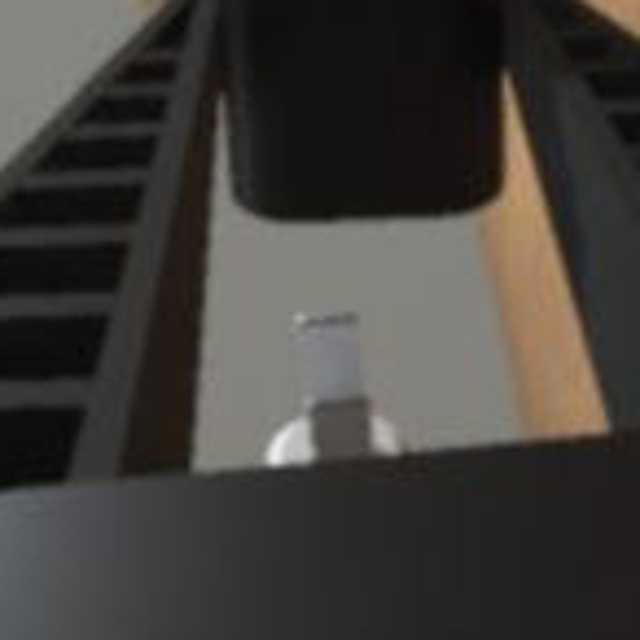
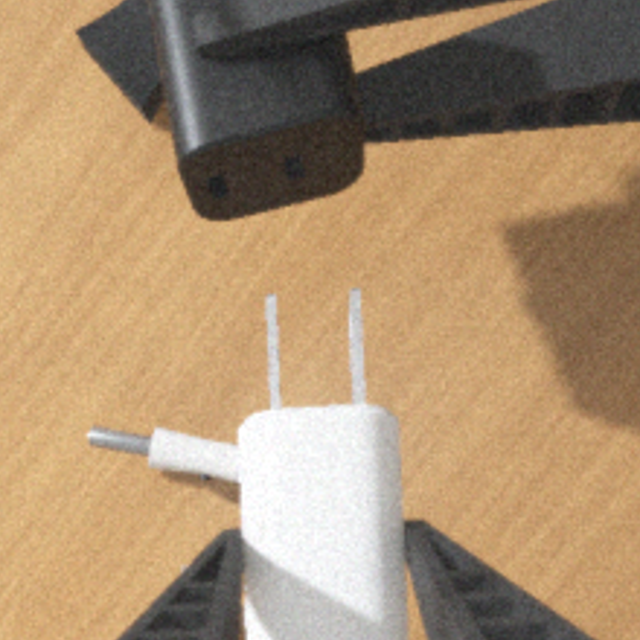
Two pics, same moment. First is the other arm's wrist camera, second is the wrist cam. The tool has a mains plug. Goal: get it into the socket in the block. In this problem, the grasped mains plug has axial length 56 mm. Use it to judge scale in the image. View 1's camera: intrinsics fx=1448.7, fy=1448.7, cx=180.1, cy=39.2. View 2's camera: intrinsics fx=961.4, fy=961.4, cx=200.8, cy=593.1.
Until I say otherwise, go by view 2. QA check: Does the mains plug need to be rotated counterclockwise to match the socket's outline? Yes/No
Yes
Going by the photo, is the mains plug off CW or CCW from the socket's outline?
It's off 3° CW.
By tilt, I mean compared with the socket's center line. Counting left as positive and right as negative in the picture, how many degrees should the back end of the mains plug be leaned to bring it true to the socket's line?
-8°
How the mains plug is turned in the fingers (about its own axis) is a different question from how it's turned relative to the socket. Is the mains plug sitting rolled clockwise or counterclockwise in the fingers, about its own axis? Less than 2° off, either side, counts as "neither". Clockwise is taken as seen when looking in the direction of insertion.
neither
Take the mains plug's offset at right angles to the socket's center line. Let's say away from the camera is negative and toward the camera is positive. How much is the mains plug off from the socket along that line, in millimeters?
+4 mm
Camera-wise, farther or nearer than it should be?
Nearer
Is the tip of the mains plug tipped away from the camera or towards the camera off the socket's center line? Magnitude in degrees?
towards, 1°
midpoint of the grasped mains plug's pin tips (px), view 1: x=332, y=355
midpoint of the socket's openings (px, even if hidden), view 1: x=357, y=140
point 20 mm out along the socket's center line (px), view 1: x=364, y=305
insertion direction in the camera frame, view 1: [-0.08, -0.93, -0.37]
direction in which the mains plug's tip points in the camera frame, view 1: [-0.11, -0.86, -0.49]
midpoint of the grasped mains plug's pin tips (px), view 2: x=312, y=297
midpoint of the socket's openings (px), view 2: x=255, y=177
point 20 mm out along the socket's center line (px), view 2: x=278, y=296
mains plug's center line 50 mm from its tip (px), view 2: x=326, y=620
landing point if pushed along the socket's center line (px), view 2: x=286, y=157
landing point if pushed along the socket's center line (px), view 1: x=322, y=165
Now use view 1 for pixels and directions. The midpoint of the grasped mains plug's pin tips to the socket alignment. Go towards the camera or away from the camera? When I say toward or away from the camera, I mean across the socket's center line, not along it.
away
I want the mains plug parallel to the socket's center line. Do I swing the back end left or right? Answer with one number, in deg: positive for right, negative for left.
-1
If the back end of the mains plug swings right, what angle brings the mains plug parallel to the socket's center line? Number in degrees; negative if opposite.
-1
